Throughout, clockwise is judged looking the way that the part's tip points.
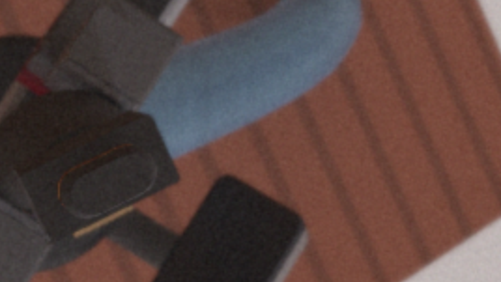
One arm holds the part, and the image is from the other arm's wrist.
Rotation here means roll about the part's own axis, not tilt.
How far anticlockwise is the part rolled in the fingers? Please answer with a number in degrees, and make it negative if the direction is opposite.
31.6
